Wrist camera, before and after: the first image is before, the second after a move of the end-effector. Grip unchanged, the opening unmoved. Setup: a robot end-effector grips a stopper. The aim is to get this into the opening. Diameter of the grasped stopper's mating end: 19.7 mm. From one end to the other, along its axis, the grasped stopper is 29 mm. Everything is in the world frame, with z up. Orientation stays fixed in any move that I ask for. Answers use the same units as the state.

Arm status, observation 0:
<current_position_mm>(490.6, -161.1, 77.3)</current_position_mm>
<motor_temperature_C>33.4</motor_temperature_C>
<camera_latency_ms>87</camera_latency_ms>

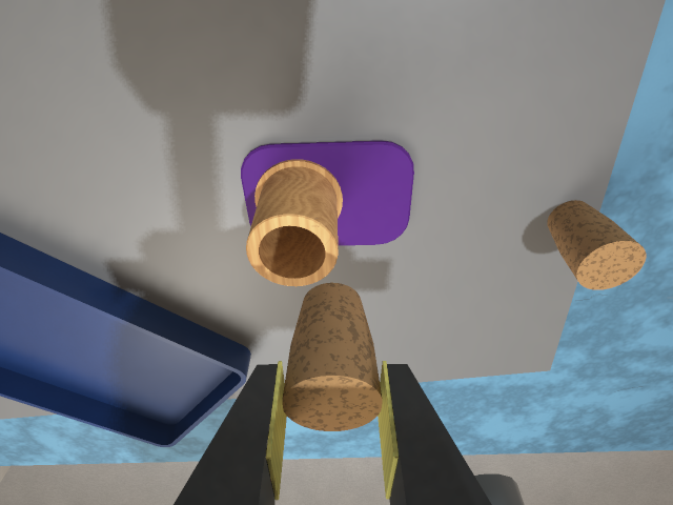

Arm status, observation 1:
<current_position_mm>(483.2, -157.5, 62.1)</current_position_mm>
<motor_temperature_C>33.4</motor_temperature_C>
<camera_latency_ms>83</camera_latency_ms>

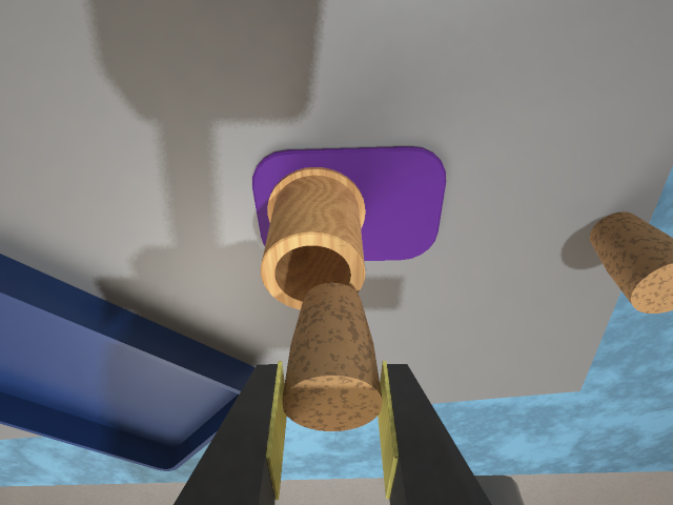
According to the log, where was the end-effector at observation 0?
(490.6, -161.1, 77.3)
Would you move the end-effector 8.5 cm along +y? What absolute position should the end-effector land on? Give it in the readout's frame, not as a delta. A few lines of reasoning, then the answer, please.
Now at (483.2, -157.5, 62.1)
Move by (0.0, 85.0, 0.0)
x: 483.2 + 0.0 = 483.2
y: -157.5 + 85.0 = -72.5
z: 62.1 + 0.0 = 62.1
Final answer: (483.2, -72.5, 62.1)
